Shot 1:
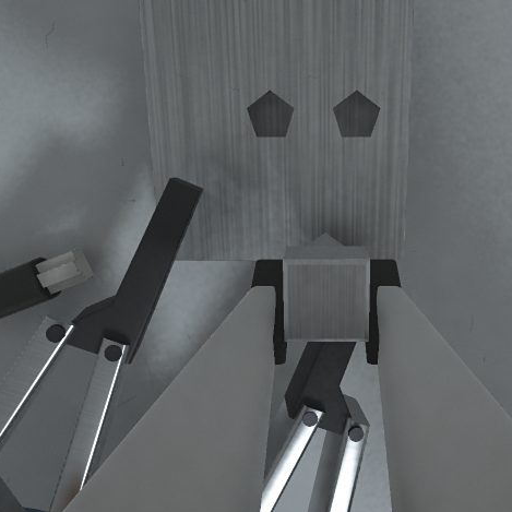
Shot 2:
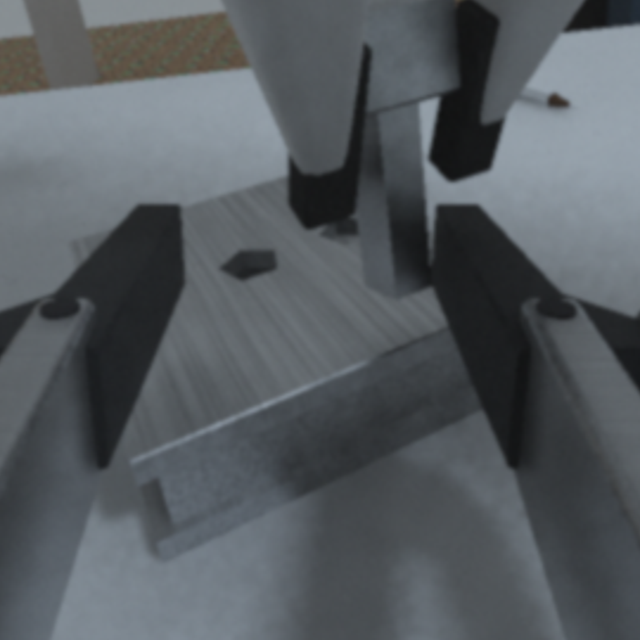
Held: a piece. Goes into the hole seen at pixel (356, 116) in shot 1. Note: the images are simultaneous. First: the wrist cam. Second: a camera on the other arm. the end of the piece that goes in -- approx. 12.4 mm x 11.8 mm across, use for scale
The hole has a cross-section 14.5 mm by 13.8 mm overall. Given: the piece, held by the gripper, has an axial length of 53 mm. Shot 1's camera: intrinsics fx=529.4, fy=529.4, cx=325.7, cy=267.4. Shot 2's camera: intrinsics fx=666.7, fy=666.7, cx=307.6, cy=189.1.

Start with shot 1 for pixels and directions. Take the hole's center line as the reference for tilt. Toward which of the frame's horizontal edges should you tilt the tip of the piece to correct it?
Toward the top edge
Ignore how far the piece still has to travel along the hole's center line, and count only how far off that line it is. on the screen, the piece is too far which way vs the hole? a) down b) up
a
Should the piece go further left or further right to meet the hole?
right
